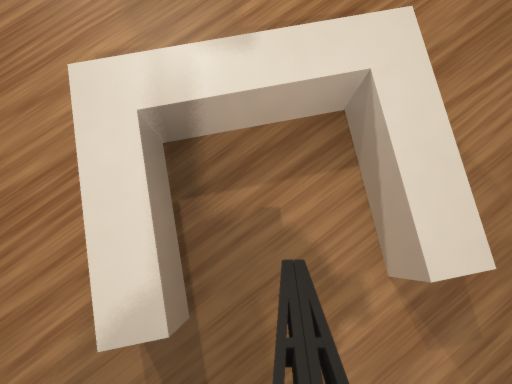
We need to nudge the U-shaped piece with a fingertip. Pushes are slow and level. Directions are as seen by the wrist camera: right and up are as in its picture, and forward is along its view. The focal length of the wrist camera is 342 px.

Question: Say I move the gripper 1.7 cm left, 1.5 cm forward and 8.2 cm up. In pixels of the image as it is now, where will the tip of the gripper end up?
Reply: (242, 42)

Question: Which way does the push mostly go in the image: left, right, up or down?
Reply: up

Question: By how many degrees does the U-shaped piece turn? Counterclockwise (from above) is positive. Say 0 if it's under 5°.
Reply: 0

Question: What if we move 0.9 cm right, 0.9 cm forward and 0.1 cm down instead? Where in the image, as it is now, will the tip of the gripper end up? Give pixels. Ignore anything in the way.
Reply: (314, 263)
